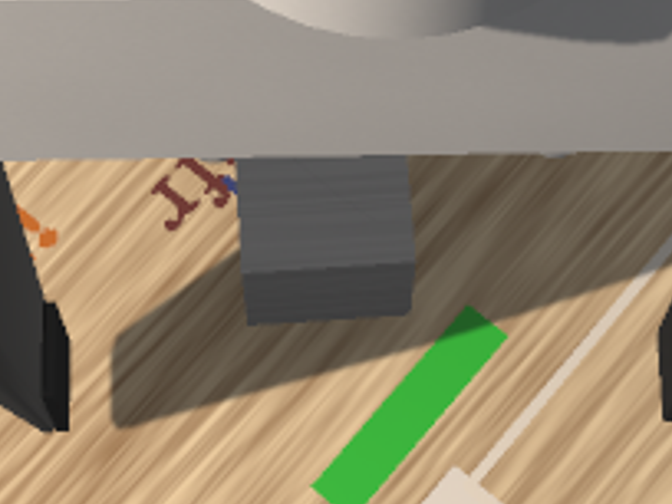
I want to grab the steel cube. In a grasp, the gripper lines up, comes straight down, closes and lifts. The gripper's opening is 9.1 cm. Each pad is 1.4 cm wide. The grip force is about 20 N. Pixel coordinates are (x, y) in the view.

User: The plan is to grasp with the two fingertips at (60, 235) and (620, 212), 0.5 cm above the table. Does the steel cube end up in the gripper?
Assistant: Yes.
